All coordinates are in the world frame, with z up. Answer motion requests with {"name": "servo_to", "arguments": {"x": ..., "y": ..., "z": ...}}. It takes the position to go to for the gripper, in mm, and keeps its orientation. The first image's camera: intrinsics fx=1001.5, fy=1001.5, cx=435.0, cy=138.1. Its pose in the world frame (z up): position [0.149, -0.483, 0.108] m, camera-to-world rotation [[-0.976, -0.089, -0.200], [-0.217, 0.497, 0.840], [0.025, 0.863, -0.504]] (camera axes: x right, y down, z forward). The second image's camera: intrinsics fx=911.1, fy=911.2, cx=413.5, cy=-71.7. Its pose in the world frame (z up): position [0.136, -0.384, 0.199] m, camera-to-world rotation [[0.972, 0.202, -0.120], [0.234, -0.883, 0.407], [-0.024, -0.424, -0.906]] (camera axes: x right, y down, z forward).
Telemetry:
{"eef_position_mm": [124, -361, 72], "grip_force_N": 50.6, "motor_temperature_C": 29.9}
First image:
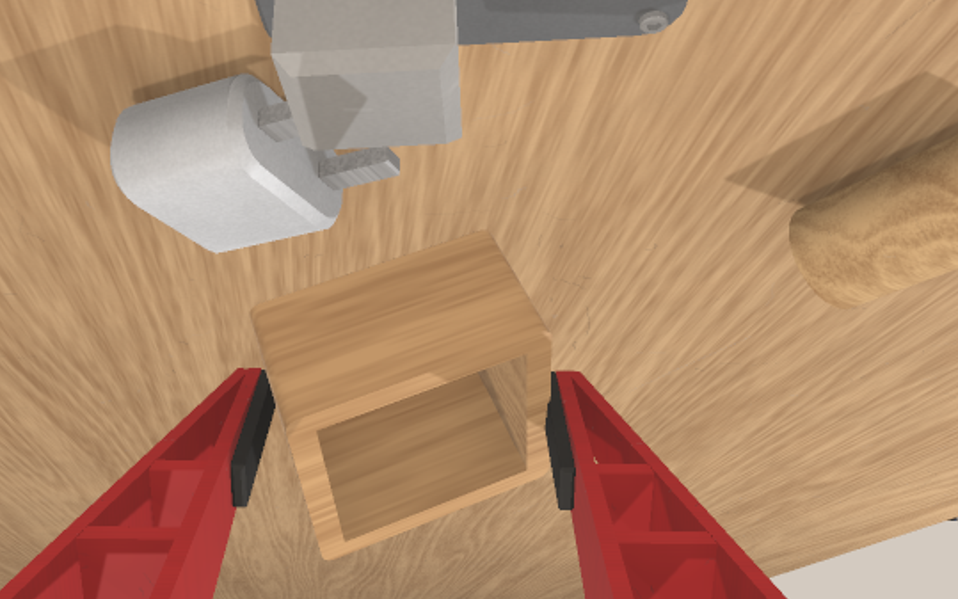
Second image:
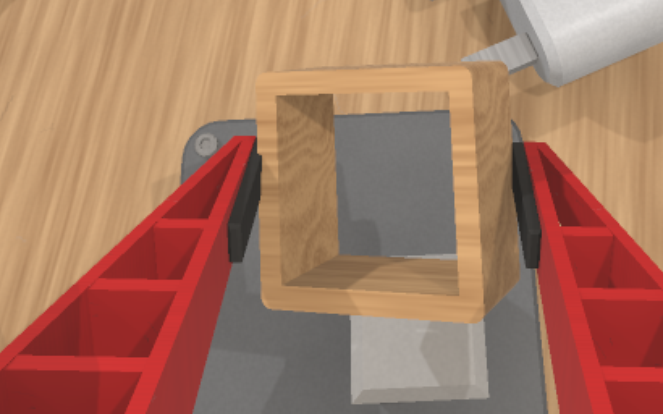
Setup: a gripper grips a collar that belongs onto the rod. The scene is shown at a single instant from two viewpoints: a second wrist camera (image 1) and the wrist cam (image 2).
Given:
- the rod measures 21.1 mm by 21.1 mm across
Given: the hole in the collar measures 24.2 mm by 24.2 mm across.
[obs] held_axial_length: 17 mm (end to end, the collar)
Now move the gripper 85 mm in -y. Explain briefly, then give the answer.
Now at [124, -361, 72]
Move by [0, -85, 0]
x: 124 + 0 = 124
y: -361 - 85 = -446
z: 72 + 0 = 72
Final answer: {"name": "servo_to", "arguments": {"x": 124, "y": -446, "z": 72}}

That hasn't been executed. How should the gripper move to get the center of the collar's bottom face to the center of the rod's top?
{"name": "servo_to", "arguments": {"x": 129, "y": -380, "z": 50}}
